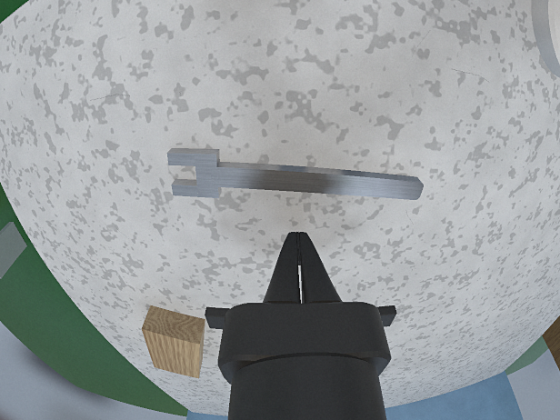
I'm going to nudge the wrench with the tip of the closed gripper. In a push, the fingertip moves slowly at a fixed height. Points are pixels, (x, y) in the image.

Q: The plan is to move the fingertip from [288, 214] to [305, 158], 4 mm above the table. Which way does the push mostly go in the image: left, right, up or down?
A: up

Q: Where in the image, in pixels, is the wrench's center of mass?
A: [288, 178]

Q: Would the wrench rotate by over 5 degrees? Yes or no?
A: Yes
